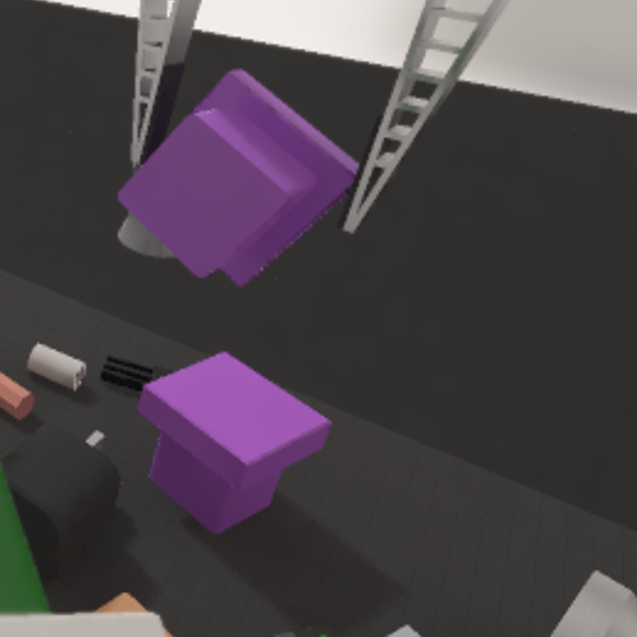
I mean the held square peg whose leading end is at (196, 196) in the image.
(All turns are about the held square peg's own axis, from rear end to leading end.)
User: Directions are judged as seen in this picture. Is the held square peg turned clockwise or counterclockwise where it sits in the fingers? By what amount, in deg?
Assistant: 25.7° clockwise

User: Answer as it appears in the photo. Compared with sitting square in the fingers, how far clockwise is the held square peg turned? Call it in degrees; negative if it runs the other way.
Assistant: 25.7

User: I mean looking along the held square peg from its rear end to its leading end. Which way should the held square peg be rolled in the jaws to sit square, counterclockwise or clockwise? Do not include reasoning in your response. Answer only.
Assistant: clockwise

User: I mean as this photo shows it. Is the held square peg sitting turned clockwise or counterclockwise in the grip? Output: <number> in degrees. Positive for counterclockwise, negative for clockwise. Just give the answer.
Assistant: -25.7
